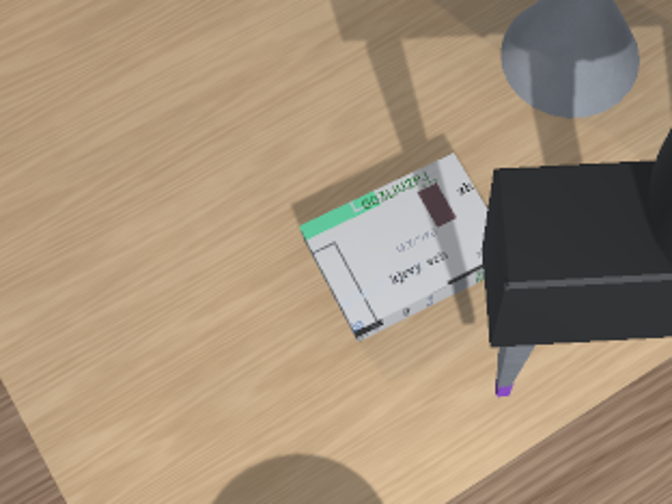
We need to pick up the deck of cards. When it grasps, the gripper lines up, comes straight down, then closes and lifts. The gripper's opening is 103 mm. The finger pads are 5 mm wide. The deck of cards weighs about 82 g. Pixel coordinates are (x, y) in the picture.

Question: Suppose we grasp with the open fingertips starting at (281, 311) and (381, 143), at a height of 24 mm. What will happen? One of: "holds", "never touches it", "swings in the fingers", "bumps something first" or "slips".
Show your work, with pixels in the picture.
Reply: Way in: clear.
Between the pads: nothing. They close 6 mm short of it.
Answer: never touches it
